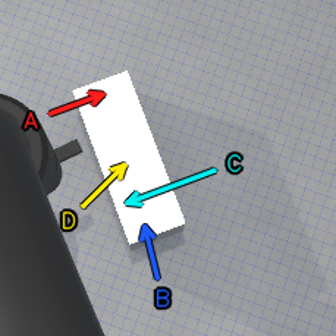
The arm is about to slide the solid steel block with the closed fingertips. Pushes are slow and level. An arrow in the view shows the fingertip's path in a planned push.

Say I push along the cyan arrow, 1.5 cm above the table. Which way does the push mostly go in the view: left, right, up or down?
left

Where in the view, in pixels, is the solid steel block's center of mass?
(129, 162)

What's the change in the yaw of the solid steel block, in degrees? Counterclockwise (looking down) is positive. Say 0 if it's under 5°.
-38
